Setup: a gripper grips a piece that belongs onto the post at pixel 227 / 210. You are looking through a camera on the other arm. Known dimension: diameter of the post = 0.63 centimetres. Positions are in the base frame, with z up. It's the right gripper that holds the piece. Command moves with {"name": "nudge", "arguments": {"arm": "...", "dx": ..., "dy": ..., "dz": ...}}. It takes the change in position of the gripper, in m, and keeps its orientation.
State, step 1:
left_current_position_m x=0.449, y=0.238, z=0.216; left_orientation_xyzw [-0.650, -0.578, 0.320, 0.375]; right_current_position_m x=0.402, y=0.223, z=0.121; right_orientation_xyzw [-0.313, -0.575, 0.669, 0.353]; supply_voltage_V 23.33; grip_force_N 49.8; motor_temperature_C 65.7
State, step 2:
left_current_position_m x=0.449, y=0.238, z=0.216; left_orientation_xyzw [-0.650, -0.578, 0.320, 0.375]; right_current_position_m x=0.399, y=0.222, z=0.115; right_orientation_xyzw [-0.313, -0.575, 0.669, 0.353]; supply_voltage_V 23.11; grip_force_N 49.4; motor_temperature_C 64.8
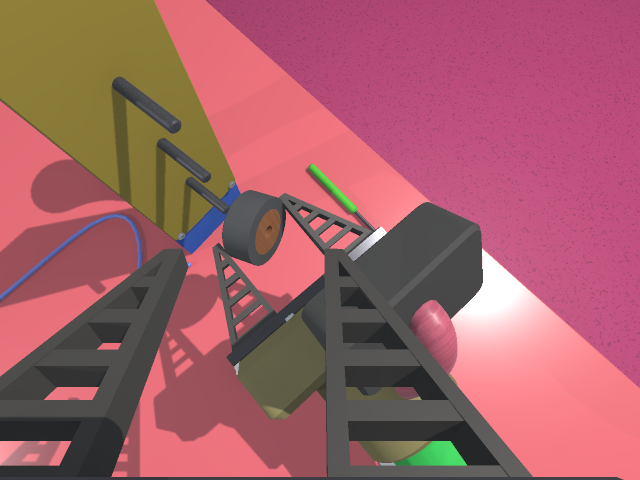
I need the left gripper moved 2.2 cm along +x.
{"name": "nudge", "arguments": {"arm": "left", "dx": 0.022, "dy": 0.000, "dz": 0.000}}
